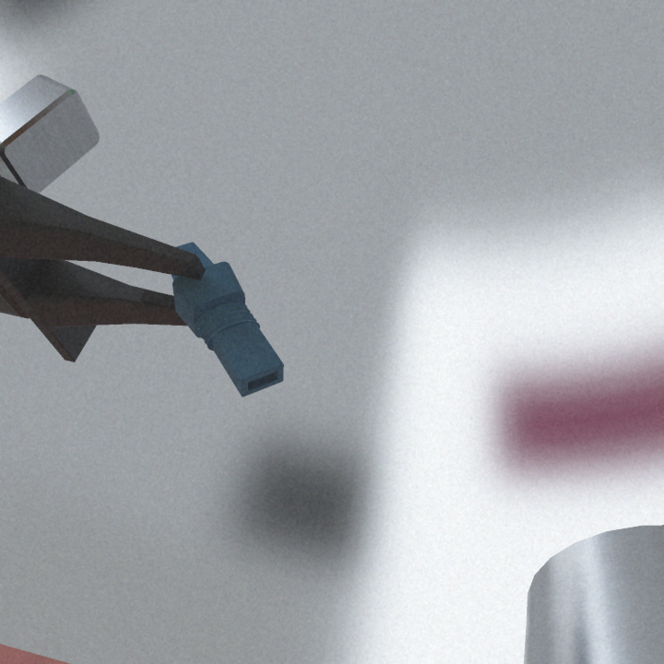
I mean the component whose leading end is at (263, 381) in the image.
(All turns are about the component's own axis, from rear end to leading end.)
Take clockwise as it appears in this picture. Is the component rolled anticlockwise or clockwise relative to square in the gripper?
clockwise

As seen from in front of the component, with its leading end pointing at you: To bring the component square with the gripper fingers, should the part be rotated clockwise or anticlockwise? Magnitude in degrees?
anticlockwise, 15°

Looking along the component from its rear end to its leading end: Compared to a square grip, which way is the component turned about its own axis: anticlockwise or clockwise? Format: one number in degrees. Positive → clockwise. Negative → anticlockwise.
-15

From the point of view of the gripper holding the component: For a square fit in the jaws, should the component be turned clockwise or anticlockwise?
clockwise
